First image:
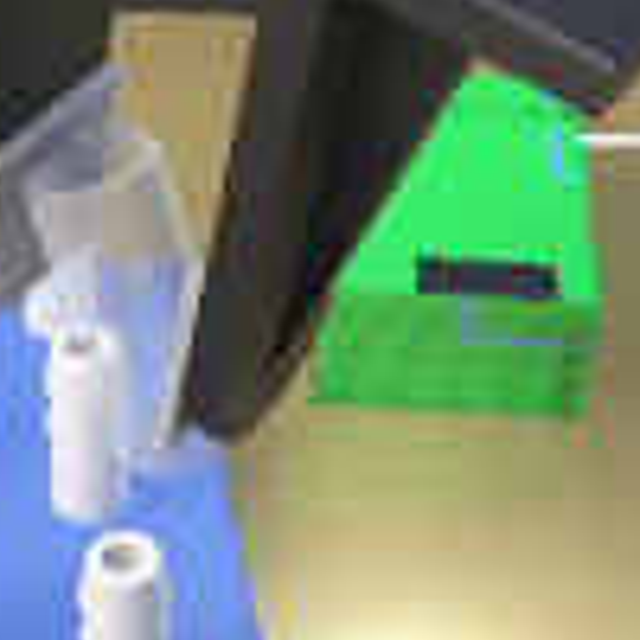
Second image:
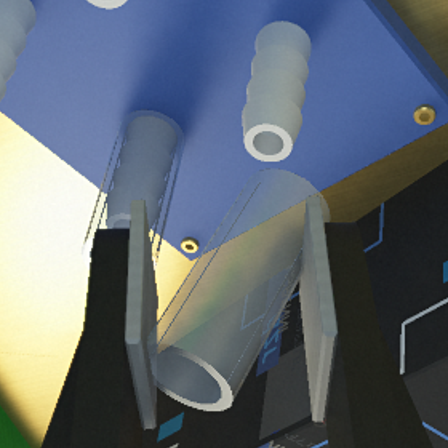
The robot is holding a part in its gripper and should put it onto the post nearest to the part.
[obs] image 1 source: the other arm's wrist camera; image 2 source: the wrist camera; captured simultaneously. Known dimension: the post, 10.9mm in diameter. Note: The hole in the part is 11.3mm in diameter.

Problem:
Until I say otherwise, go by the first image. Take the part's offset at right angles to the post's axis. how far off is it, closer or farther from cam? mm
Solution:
farther, 0.8 mm

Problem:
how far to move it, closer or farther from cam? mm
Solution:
closer, 0.8 mm

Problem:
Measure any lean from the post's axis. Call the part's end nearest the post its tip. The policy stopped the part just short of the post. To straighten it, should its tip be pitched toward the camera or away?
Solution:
Its tip should be pitched away from the camera.

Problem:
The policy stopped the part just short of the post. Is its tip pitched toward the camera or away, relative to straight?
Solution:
Its tip is pitched toward the camera.

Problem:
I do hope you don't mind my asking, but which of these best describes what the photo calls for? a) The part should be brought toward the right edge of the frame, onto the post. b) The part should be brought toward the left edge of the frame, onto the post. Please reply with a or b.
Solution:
b

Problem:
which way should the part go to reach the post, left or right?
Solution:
left

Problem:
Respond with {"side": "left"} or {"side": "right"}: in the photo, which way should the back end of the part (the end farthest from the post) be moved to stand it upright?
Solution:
{"side": "right"}

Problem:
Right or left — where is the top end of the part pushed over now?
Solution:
It is pushed over to the left.
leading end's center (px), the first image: x=181, y=438
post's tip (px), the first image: x=123, y=558
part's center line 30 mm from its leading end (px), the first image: x=104, y=209
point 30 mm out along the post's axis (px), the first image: x=119, y=368
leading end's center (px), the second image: x=288, y=204
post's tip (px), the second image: x=268, y=143
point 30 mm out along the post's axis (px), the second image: x=247, y=274
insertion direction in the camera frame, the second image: [0.09, -0.82, 0.56]
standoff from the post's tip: 18.6 mm
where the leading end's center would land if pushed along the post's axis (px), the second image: x=298, y=125
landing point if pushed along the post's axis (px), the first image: x=180, y=552
